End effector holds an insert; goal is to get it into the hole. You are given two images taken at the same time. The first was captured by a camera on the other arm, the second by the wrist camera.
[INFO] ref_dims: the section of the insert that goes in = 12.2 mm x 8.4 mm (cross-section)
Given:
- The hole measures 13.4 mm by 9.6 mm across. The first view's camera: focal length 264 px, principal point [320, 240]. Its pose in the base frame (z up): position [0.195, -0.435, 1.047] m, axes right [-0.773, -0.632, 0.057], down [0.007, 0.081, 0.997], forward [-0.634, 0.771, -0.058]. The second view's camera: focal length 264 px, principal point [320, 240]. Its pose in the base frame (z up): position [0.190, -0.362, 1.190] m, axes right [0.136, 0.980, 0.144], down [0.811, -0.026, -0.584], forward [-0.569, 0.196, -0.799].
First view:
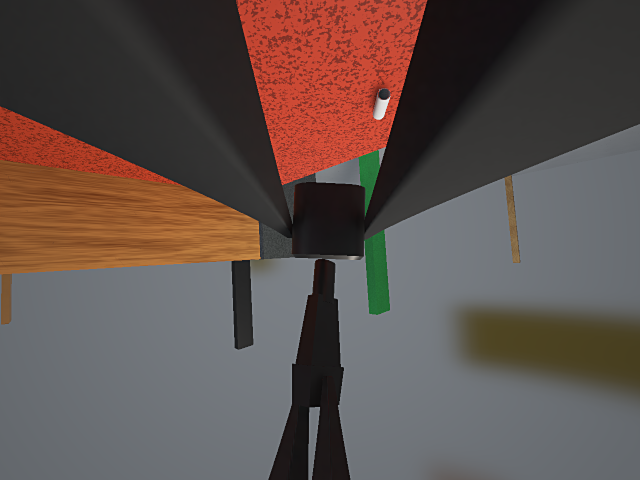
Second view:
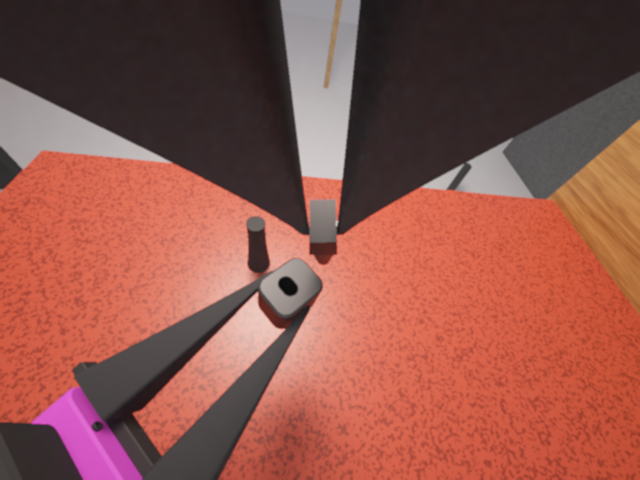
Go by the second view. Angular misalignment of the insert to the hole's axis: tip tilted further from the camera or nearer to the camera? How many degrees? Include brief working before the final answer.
If it were straight, the insert would be seen about 31° from end-on
It's seen about 13° from end-on
Its tail end leans 31 - 13 = 18° nearer to the camera, so its tip points further from the camera
Answer: Further, 18 degrees
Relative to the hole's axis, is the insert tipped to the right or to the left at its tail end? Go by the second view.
Left
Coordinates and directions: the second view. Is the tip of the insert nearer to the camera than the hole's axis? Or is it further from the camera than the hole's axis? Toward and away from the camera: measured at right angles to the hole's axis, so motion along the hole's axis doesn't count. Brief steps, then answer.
The second view: tip at [323, 256], hole at [288, 286]
The first view: tip at [325, 262], hole at [327, 258]
Let g be the gap along the axis, d the offset away from the second view's camera, and s the offset to the right in the second view
s ≈ 13.5 mm
In the second view it looks 23.6 mm out along the axis: 0.38 g + 0.92 d - 0.1 s = 23.6
In the first view it looks 1.9 mm out along the axis: 1.0 g = 1.9
Solving: g = 1.9 mm, d = 26.3 mm
Answer: Further
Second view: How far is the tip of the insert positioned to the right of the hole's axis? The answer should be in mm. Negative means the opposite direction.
+13.5
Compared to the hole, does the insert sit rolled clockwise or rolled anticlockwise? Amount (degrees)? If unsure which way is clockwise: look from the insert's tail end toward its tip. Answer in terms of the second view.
Clockwise, 41 degrees
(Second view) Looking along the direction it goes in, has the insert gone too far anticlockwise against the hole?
No
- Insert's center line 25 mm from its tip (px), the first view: [322, 310]
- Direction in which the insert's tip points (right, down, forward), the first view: [0.07, -0.91, 0.41]
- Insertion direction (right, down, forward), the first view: [0.04, -1.00, 0.07]
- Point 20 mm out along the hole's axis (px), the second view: [292, 271]
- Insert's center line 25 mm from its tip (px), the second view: [323, 245]
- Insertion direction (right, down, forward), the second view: [-0.20, 0.52, 0.83]
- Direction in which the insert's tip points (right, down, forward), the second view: [0.01, 0.28, 0.96]
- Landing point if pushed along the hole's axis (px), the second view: [322, 257]
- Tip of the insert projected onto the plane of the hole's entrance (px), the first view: [325, 258]
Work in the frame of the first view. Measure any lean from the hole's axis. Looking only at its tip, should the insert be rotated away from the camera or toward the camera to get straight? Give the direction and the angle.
Toward the camera, 20°
